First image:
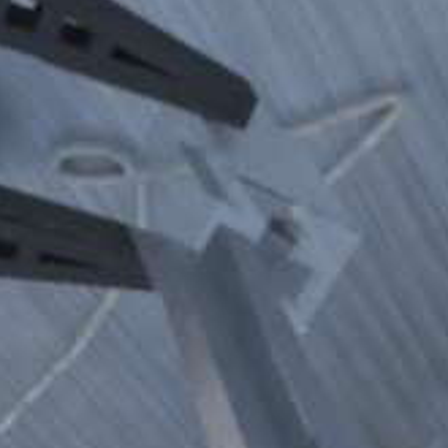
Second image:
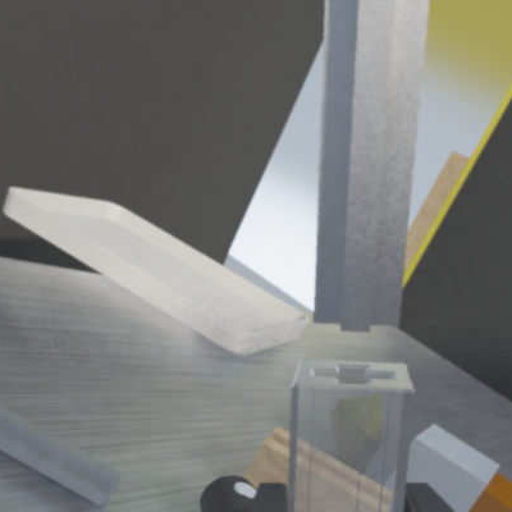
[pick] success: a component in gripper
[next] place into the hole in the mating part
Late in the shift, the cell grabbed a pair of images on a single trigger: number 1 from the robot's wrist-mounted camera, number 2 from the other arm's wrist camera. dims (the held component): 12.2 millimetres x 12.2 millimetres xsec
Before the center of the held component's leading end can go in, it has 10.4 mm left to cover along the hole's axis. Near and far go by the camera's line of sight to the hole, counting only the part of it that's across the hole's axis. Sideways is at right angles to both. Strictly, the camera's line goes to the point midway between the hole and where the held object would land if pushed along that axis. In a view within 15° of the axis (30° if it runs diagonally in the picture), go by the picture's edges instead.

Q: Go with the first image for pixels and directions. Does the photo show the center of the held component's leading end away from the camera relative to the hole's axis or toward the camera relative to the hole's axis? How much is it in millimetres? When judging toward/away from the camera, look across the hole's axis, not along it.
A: toward, 9.4 mm
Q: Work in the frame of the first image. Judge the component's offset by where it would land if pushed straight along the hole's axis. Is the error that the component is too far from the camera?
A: No
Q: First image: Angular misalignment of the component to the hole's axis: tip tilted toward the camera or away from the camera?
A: away
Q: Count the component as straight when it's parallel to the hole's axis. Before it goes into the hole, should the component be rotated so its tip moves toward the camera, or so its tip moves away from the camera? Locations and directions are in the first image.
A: It should be rotated so its tip moves toward the camera.
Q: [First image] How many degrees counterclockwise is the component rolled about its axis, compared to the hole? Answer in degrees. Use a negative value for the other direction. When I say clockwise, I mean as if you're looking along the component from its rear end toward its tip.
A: -1
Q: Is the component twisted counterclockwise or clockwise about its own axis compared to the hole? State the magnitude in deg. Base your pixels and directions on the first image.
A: clockwise, 1°
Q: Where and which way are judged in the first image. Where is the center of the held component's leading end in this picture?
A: [207, 274]
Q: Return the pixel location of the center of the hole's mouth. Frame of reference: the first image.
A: [264, 270]
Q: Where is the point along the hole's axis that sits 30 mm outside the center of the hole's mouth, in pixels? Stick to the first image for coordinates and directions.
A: [337, 395]
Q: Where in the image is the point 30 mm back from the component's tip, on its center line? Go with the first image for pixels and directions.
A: [259, 405]
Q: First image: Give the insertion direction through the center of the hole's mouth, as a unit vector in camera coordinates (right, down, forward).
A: [-0.19, -0.52, 0.83]
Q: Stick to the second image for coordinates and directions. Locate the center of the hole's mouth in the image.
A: [352, 373]
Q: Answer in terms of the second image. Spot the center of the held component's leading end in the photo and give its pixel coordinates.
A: [355, 321]
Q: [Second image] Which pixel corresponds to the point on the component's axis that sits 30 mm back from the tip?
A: [371, 86]
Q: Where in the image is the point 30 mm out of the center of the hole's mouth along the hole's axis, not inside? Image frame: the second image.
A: [365, 177]
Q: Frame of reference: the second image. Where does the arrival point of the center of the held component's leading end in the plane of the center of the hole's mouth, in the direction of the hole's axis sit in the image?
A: [351, 390]
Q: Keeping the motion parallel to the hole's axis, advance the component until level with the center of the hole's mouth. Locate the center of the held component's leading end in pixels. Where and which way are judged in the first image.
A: [187, 235]
